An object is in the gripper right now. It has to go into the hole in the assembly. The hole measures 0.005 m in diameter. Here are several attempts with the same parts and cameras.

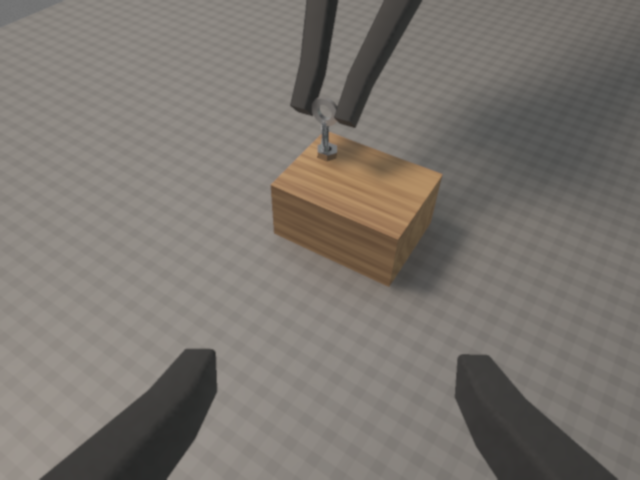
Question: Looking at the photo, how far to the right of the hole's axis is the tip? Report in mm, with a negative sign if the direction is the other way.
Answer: -1

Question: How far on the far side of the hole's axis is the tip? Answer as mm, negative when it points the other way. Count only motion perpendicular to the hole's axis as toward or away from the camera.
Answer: -2

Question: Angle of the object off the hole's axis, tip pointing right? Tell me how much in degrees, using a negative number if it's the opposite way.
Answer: 0

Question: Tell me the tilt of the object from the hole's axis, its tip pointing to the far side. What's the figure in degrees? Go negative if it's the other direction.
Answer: 0

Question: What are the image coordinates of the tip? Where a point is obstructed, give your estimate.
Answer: (324, 150)

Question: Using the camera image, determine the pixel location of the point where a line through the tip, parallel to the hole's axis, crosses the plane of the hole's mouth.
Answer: (324, 150)

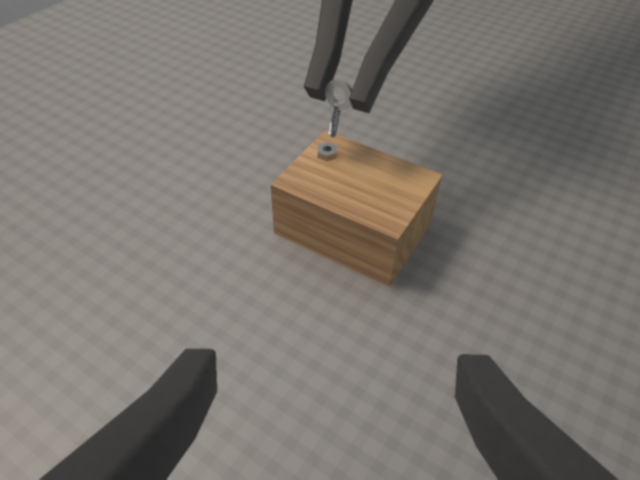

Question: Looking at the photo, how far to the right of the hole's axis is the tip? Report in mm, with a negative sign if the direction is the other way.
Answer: 2

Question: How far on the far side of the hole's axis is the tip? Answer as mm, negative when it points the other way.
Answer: -1

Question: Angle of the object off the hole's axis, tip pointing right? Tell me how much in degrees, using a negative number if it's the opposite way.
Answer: -7

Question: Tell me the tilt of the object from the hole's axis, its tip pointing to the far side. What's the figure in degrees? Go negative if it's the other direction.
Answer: -2

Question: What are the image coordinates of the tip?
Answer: (332, 135)

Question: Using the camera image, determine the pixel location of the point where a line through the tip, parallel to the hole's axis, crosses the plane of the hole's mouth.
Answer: (331, 149)

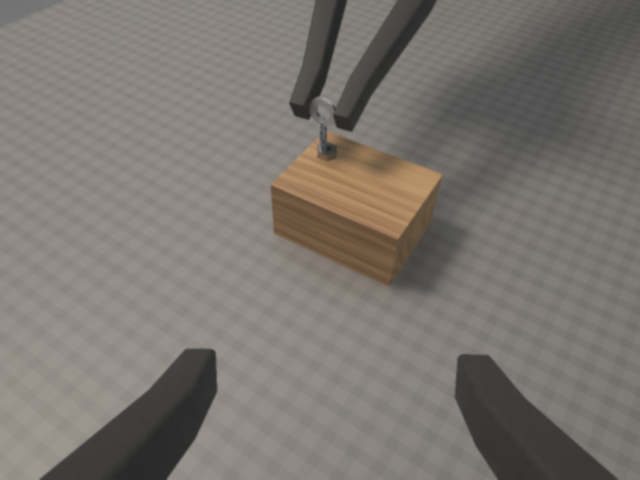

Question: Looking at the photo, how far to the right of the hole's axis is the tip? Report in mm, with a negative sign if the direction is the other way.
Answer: -2

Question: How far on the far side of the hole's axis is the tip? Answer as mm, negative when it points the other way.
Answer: -2

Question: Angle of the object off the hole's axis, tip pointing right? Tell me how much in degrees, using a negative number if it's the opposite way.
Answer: 0

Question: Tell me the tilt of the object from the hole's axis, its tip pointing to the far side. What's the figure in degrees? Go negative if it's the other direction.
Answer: 0

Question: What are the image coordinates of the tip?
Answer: (322, 150)

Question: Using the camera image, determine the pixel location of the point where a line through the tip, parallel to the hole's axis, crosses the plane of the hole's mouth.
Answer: (322, 150)

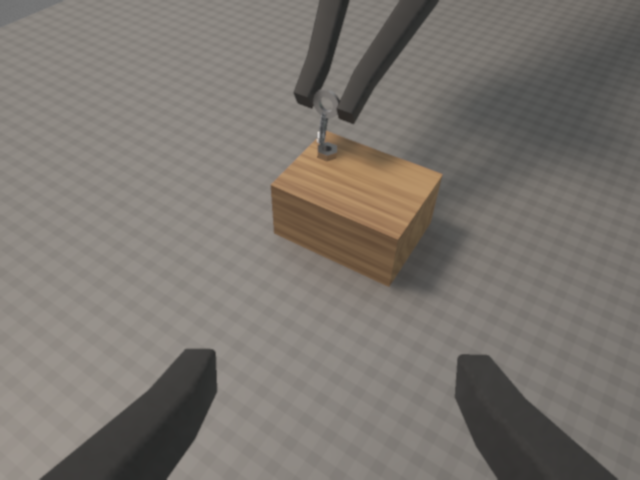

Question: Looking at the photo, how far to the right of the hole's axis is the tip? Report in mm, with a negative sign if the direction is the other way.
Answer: -3

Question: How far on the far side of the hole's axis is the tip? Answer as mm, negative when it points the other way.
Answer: 5

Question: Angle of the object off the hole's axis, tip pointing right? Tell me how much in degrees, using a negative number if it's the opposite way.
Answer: -7

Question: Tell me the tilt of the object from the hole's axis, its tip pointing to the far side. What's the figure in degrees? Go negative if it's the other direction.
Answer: -1

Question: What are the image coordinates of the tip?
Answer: (320, 142)

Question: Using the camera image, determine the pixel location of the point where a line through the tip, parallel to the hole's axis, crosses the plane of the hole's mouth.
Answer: (320, 142)

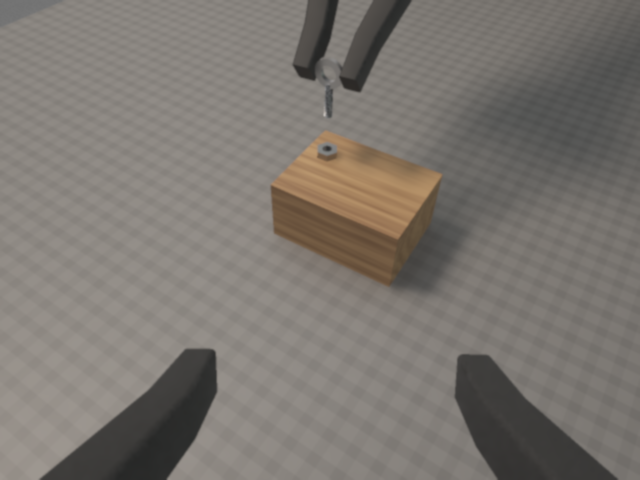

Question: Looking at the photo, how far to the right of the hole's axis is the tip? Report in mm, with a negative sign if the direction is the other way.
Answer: 0

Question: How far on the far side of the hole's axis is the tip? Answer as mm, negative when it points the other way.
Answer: 0

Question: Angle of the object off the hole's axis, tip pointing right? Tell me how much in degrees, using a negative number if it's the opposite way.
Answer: 0

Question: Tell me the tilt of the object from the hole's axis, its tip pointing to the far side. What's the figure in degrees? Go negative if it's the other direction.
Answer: 0

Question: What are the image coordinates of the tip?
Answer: (328, 116)

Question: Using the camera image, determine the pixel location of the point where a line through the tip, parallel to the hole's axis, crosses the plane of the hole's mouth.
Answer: (327, 148)

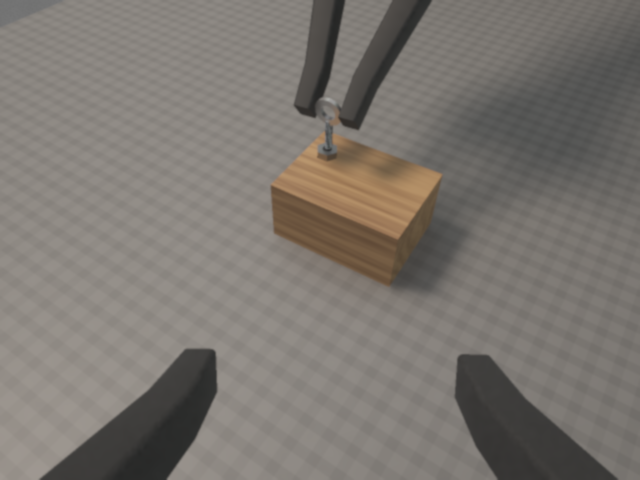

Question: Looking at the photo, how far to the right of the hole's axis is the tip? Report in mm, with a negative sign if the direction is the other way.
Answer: 1

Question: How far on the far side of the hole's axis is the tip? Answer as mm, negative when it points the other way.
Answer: -1

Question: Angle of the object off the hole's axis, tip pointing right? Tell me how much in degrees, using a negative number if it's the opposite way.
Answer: 1

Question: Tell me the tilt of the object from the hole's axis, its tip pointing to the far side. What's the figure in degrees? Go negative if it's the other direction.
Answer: 8

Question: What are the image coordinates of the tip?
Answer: (328, 146)

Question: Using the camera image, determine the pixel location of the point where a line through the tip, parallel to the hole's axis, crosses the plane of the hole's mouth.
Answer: (328, 149)

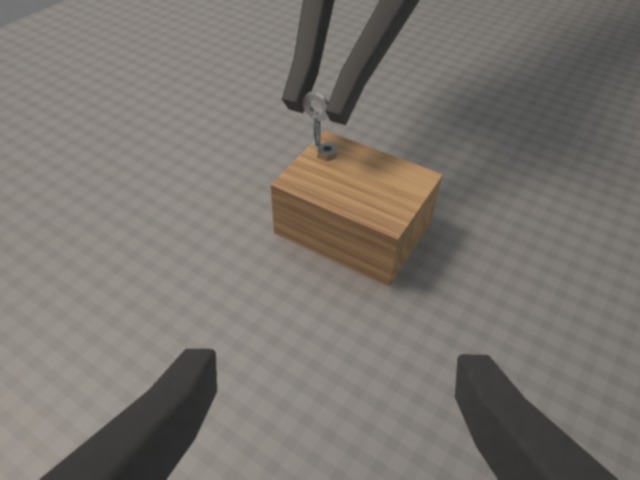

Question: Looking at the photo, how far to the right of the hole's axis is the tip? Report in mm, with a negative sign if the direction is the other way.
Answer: -5

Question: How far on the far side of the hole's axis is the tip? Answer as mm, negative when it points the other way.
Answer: 1

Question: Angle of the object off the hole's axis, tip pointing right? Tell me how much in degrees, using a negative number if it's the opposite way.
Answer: 1

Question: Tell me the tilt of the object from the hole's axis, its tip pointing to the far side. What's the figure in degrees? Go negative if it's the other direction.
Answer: 2

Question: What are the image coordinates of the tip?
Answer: (316, 144)

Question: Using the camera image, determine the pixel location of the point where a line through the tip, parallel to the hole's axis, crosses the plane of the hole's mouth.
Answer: (316, 147)

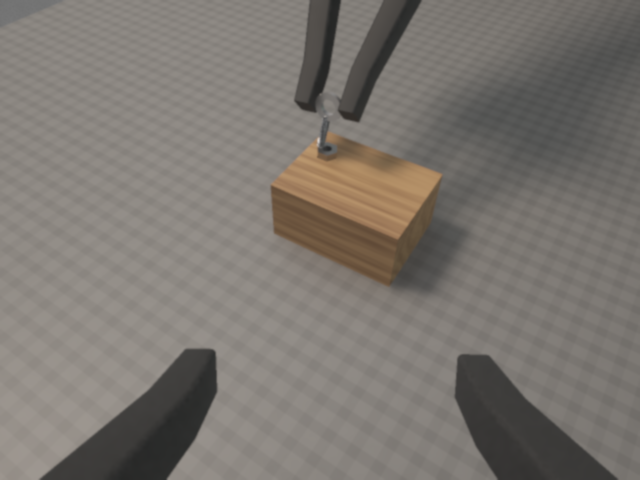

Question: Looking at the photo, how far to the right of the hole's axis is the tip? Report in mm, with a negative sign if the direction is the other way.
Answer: -3

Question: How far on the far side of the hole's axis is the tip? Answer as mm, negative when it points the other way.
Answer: 2

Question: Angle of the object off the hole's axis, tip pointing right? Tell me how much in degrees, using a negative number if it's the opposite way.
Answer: -9

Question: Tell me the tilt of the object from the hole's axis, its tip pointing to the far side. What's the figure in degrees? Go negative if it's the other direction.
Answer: -3

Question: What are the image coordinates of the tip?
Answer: (320, 145)

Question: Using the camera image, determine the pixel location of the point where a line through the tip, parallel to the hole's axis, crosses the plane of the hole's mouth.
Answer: (320, 146)
